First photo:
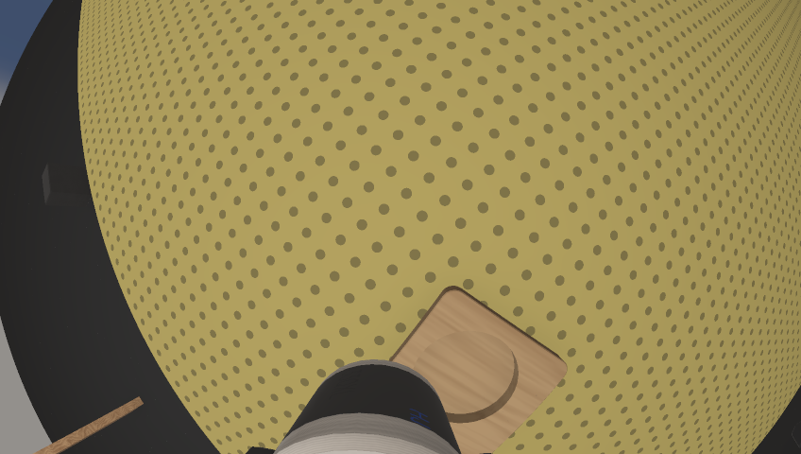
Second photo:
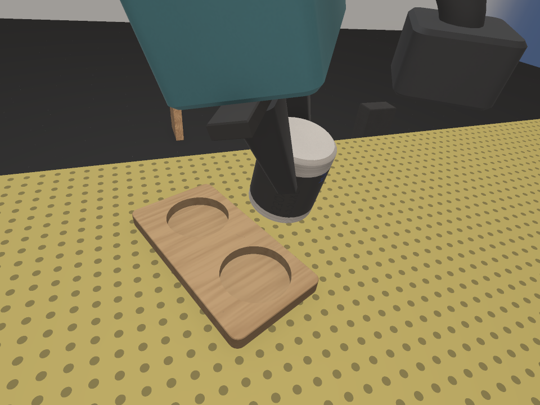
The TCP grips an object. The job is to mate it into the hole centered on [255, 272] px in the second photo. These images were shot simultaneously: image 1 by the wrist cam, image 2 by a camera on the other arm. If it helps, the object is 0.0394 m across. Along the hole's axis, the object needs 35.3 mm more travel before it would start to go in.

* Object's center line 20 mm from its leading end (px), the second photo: (288, 176)

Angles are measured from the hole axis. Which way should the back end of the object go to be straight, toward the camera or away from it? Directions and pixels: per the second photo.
Away from the camera, by 8°.

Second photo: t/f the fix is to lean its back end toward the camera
false
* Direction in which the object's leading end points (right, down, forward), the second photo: [-0.21, 0.67, 0.71]
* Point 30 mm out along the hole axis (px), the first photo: (473, 422)
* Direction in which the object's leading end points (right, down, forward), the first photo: [-0.02, 0.15, 0.99]
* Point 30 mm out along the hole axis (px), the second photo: (259, 236)

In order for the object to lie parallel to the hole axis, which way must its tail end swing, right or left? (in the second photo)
Left

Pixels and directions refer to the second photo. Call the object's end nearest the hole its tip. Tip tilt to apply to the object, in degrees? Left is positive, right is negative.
-8°
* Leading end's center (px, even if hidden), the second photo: (279, 200)
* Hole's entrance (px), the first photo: (465, 380)

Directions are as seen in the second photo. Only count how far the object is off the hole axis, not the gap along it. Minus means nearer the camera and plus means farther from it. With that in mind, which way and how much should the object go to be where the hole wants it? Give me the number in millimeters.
-28.6 mm

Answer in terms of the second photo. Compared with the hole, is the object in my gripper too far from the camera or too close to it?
It's too far from the camera.
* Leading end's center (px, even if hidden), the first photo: (377, 417)
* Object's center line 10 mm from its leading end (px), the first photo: (375, 433)
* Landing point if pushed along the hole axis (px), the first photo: (392, 368)
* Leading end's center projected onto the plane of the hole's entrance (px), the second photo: (274, 241)

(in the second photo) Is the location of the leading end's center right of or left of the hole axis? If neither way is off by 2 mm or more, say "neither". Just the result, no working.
Right
